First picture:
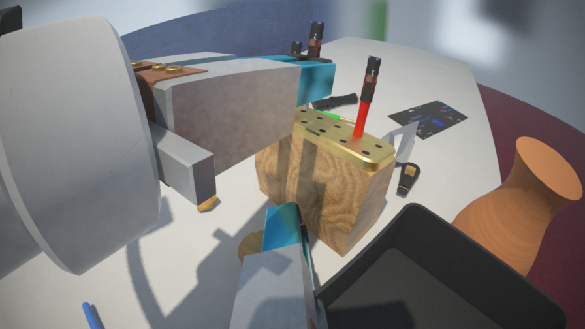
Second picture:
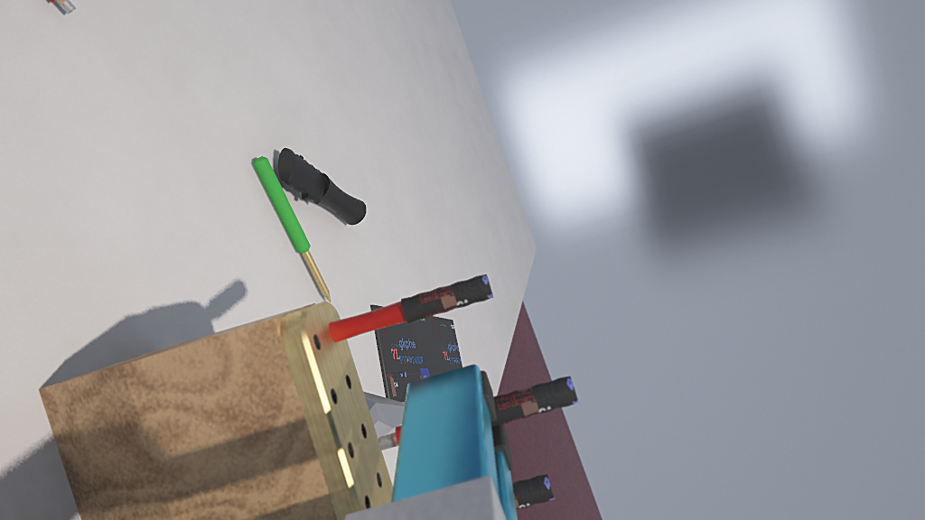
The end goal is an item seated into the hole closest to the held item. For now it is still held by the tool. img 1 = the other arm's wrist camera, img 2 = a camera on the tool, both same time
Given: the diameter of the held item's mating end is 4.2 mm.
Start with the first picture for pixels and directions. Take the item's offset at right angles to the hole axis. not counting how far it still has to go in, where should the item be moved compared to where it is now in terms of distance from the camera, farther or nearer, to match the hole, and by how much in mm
farther, 1.0 mm
